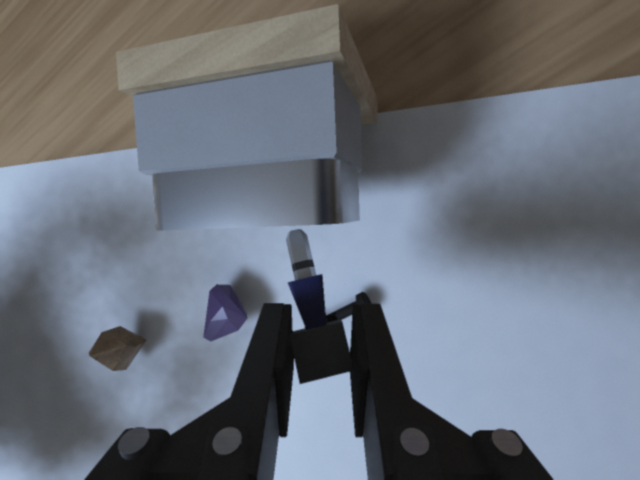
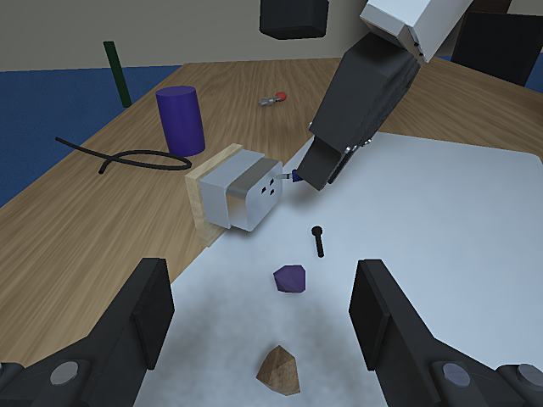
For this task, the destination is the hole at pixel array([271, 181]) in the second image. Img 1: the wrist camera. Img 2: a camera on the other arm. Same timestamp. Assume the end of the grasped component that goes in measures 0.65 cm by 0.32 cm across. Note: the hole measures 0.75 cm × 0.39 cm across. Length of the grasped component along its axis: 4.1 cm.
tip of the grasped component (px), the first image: (294, 230)
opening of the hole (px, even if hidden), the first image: (282, 224)
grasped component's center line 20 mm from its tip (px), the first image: (310, 298)
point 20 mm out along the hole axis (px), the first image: (286, 290)
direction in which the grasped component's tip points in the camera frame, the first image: [-0.23, -0.96, 0.18]
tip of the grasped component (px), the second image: (276, 176)
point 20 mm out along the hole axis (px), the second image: (294, 187)
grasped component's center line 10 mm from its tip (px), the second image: (288, 176)
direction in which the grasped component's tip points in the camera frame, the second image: [-0.95, 0.03, 0.32]
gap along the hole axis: 2 mm
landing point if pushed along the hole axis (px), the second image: (274, 176)
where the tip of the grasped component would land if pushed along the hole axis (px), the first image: (294, 224)
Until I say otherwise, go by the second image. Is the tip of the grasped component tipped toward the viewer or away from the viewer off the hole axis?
toward
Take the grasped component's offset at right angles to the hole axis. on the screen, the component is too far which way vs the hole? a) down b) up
b
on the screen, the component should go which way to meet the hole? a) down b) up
a
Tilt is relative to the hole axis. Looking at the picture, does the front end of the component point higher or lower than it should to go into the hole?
lower
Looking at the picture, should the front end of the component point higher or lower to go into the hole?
higher
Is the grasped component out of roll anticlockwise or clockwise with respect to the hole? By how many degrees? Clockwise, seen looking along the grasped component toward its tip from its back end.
Unclear from this view: probably between 25.0 degrees clockwise and 5.0 degrees anticlockwise. A closer look or another angle would help.
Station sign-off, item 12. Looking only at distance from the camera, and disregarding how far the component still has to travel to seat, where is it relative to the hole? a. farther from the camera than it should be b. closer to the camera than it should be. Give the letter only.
a
